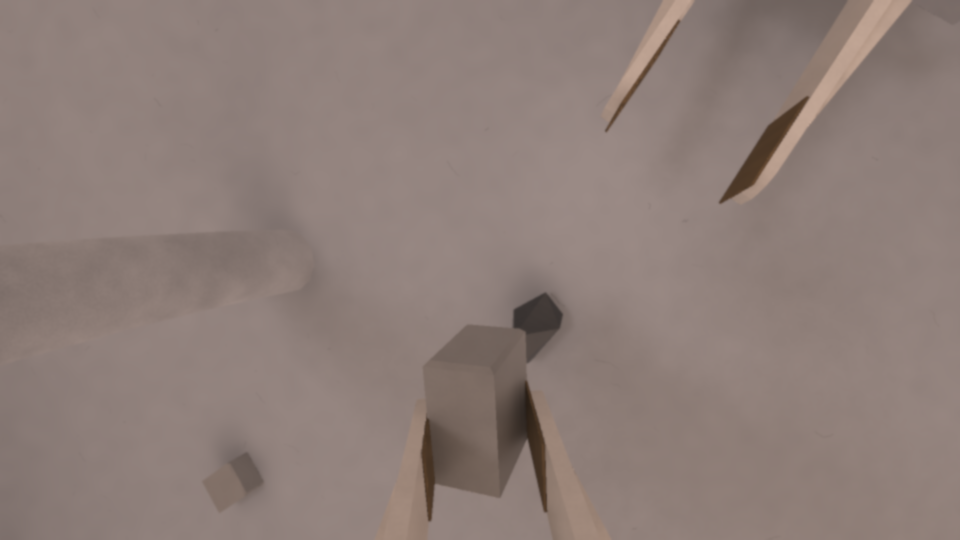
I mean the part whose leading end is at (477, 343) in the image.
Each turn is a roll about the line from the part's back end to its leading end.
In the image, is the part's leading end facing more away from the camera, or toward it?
Toward
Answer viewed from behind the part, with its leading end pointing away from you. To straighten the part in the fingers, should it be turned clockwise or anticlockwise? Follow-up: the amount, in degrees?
Clockwise, 23°
